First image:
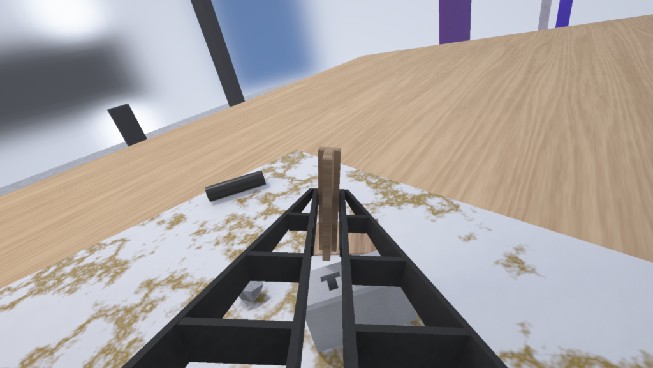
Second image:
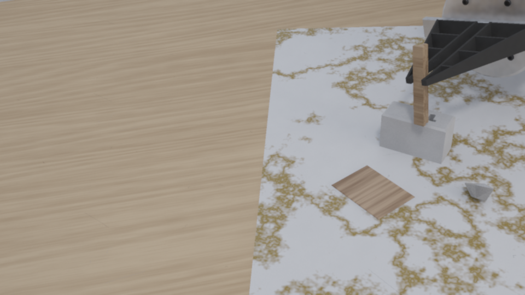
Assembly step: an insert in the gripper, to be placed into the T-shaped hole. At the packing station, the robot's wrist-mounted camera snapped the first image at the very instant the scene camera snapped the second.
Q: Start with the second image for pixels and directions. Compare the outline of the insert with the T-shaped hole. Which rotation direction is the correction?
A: Counterclockwise
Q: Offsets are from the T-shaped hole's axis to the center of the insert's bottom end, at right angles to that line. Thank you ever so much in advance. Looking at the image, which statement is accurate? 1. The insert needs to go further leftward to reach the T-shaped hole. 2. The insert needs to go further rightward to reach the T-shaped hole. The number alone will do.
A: 2
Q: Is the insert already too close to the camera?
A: Yes
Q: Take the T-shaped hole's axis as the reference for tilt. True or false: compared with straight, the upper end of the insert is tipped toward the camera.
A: False
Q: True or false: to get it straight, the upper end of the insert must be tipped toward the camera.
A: True
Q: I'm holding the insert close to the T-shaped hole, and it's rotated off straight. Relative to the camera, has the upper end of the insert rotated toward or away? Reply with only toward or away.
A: away
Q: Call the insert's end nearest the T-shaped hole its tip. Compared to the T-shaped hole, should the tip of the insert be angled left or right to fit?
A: Left.
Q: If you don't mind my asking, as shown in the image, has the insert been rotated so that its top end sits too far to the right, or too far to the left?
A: Its top end sits 6.7° too far to the left.
